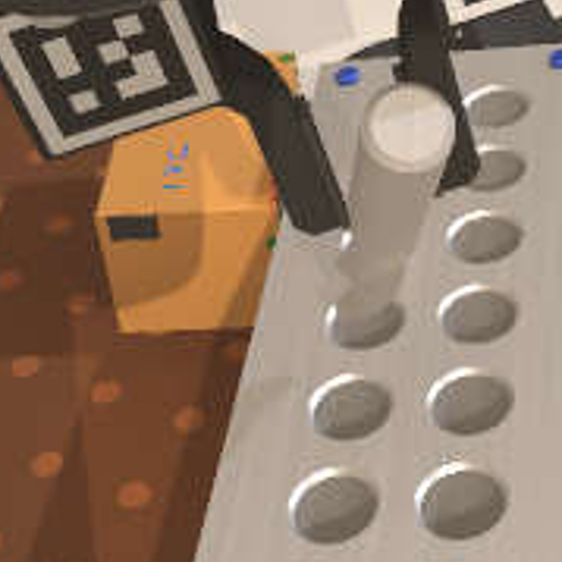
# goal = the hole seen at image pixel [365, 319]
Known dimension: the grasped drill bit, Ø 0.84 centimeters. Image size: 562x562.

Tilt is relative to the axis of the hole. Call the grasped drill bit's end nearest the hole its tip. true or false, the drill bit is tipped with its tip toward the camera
false
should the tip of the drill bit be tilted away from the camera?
no
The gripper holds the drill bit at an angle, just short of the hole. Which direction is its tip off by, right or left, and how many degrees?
Left, 6 degrees
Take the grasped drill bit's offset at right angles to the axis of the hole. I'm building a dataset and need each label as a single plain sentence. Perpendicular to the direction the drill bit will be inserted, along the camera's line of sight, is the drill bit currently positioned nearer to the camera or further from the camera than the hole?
It is positioned nearer to the camera.
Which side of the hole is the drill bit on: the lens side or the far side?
the lens side
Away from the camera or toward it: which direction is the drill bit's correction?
Away from the camera.
